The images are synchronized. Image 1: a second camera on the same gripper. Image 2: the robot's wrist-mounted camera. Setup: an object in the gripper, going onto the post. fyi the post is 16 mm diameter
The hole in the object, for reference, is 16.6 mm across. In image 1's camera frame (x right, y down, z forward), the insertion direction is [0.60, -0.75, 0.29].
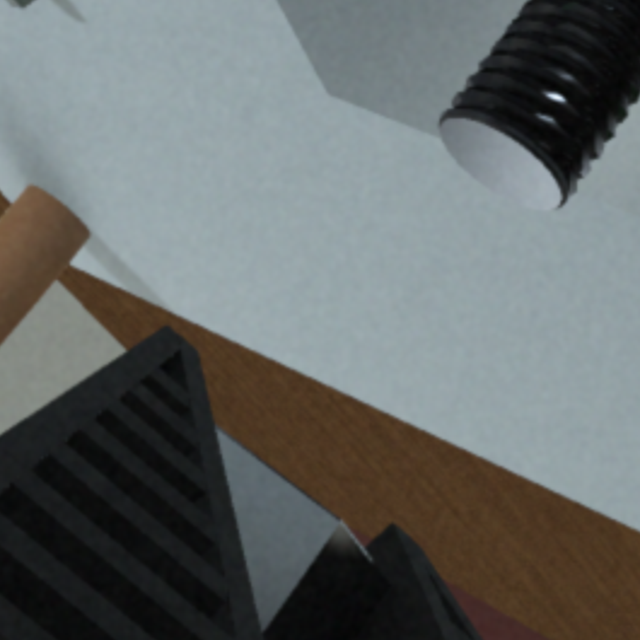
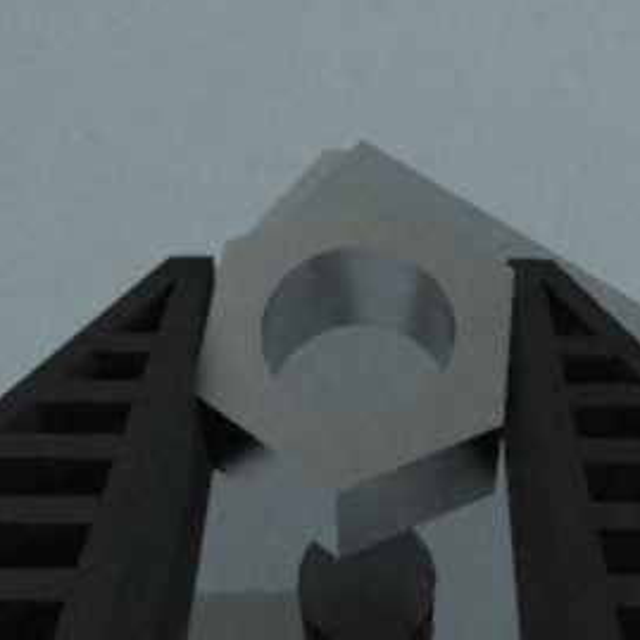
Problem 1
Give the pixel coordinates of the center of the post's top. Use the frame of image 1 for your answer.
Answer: [499, 164]
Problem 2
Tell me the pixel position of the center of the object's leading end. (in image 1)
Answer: [265, 487]
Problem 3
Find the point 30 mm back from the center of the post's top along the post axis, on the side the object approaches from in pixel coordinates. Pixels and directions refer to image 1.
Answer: [332, 396]
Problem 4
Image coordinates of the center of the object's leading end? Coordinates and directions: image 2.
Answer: [360, 404]
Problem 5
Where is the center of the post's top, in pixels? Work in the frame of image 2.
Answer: [366, 576]
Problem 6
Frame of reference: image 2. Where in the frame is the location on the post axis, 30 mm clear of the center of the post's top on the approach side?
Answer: [362, 458]
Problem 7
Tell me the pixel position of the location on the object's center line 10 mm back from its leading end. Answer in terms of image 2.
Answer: [358, 350]
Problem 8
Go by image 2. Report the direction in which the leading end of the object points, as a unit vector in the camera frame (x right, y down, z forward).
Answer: [0.00, 0.64, 0.77]
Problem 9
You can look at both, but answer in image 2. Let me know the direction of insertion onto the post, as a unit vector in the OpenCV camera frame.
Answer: [0.01, 0.64, 0.77]
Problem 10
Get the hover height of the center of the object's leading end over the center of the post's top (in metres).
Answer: 0.0410 m
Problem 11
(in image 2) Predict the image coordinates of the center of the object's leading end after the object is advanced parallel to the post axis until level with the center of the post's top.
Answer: [366, 574]
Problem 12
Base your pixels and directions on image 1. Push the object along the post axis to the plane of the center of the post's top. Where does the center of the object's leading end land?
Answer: [498, 164]
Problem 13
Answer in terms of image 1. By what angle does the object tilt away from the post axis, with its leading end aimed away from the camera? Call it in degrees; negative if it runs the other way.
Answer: 0
